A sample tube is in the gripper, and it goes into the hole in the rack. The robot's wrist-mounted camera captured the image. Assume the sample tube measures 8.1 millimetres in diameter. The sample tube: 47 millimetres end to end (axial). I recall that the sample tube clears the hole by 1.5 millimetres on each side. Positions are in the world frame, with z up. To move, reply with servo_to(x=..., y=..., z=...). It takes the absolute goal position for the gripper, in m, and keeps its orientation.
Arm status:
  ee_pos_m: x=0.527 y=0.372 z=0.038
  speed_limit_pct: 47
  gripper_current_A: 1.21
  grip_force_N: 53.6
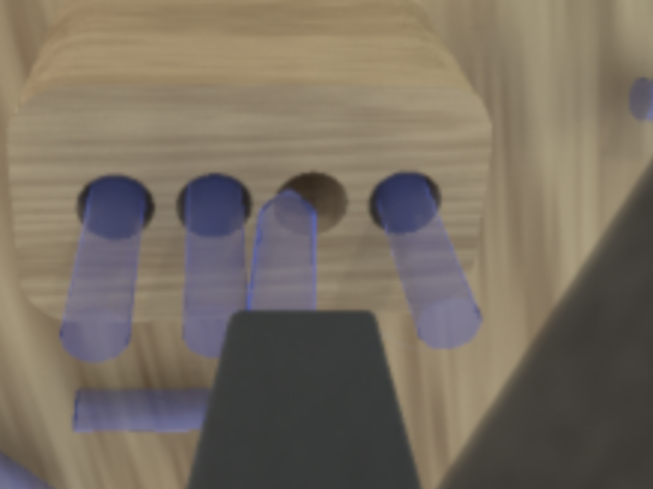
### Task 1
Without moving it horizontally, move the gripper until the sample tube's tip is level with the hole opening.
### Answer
servo_to(x=0.527, y=0.372, z=0.037)

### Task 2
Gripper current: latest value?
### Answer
1.21 A
